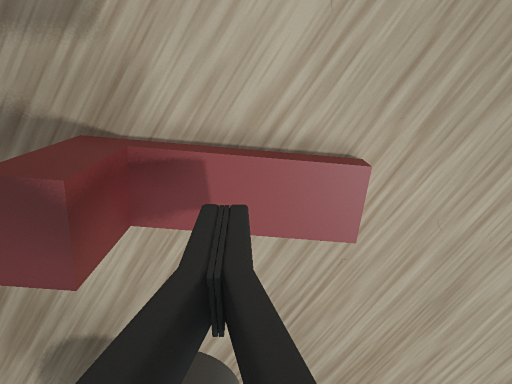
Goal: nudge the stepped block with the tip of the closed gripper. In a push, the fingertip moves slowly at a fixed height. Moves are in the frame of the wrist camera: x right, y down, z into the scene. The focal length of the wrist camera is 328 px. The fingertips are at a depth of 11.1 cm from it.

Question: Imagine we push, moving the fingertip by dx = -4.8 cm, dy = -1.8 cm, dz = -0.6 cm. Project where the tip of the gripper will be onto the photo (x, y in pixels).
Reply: (72, 178)

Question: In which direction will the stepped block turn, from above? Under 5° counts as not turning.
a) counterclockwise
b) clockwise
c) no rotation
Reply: c
